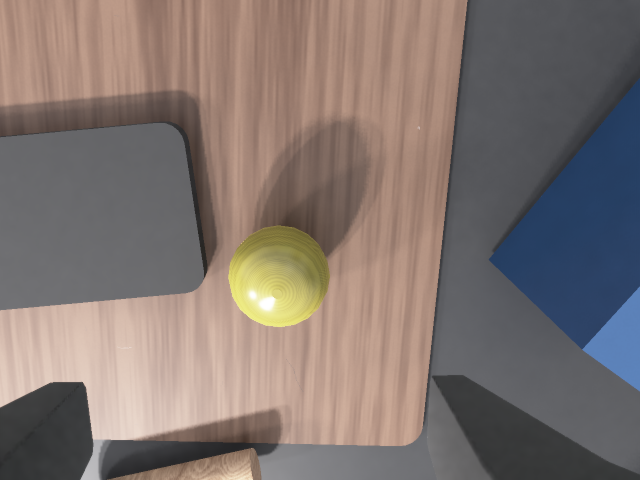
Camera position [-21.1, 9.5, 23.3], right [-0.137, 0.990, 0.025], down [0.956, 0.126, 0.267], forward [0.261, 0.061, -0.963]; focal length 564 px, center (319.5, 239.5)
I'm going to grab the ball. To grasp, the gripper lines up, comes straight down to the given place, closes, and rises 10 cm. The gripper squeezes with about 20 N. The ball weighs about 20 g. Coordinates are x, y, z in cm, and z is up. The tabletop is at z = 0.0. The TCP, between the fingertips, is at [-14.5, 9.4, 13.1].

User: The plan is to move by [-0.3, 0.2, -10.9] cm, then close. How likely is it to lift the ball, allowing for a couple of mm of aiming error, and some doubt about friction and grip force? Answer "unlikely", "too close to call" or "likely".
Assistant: likely

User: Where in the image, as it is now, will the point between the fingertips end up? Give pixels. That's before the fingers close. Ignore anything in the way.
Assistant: [287, 249]
